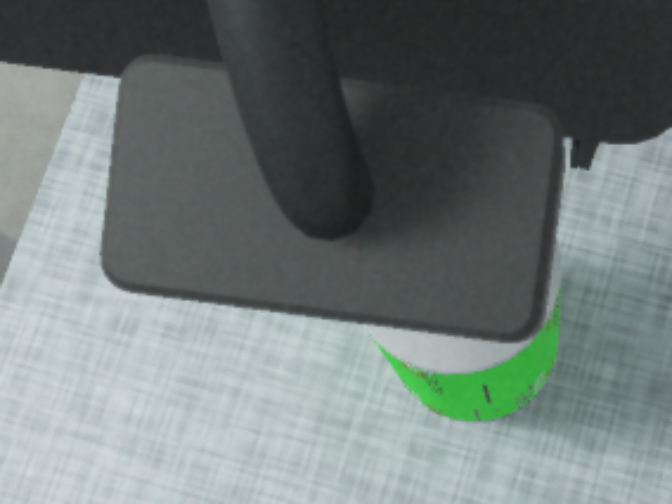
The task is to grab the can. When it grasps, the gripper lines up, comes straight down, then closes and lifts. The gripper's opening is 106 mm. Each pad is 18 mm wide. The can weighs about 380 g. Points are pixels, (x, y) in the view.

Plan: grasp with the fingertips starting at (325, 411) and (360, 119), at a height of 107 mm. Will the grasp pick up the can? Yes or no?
No
